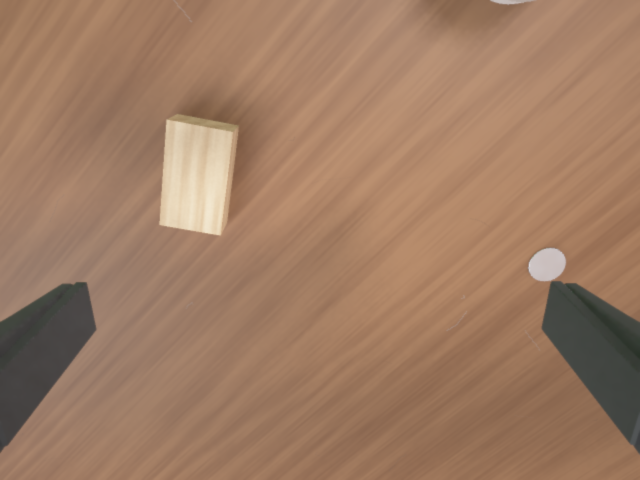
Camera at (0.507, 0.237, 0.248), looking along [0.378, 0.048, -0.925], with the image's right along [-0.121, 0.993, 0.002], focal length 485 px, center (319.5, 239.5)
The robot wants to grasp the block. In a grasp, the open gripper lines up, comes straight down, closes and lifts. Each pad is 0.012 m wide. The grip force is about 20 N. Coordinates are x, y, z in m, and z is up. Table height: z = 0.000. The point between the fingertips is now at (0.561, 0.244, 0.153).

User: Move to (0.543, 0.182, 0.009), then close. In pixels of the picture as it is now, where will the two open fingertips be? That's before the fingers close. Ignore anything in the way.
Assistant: (89, 106) and (301, 106)

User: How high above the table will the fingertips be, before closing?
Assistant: 0.009 m

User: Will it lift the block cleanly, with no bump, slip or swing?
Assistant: No
